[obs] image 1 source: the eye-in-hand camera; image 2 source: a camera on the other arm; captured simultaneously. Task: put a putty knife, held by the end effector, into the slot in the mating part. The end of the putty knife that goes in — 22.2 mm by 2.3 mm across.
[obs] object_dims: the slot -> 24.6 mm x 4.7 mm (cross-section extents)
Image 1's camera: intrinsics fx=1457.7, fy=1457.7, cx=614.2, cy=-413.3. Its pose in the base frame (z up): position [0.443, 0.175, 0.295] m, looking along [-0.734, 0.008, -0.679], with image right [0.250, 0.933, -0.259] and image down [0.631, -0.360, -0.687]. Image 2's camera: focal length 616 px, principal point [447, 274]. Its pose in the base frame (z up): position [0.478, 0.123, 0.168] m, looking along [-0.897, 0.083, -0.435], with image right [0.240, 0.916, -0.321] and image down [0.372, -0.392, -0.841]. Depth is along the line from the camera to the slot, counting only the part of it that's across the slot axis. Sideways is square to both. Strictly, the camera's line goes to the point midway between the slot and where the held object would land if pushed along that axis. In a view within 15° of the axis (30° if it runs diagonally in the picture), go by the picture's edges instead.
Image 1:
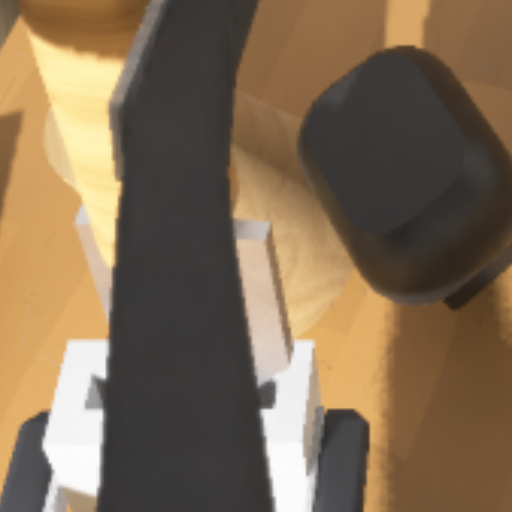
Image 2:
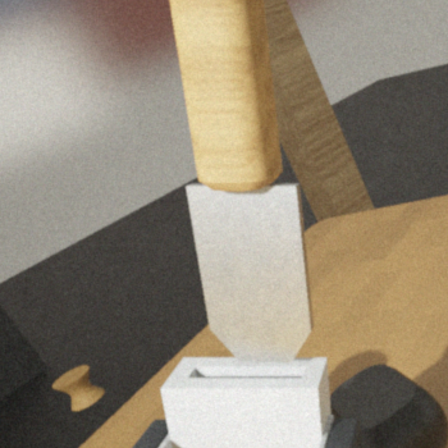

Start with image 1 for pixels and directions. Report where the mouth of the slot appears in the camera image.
[182, 391]
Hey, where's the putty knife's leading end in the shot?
[213, 378]
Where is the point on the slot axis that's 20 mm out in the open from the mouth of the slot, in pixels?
[164, 323]
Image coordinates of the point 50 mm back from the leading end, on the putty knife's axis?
[159, 170]
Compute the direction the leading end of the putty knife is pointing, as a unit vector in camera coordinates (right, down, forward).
[-0.05, 0.79, 0.61]
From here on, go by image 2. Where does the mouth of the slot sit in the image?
[247, 372]
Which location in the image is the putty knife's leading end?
[266, 360]
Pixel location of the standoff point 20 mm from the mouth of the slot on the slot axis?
[237, 289]
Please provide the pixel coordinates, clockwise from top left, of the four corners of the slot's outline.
[195, 366], [305, 366], [301, 378], [187, 378]
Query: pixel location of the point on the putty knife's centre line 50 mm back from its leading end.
[235, 128]
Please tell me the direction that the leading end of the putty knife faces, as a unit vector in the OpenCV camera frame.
[0.02, 0.94, 0.35]
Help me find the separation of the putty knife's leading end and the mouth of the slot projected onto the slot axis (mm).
2.6 mm
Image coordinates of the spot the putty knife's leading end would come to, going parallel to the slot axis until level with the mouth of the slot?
[267, 371]
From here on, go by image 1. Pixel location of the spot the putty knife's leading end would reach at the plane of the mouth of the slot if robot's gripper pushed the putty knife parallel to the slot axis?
[215, 386]
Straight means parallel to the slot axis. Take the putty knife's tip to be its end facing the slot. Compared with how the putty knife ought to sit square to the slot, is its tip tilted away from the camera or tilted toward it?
Toward it
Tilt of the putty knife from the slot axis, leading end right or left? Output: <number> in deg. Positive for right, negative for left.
+1
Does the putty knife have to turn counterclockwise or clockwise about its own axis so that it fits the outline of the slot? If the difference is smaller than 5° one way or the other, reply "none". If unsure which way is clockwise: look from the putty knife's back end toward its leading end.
Counterclockwise
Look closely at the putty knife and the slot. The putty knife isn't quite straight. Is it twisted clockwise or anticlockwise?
clockwise
